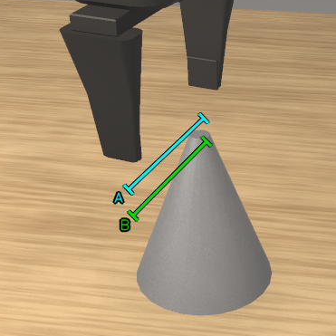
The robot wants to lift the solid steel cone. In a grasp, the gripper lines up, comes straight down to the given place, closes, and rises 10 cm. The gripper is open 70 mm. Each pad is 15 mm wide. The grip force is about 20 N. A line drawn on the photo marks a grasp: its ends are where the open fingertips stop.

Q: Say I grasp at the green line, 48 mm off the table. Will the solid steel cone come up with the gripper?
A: No
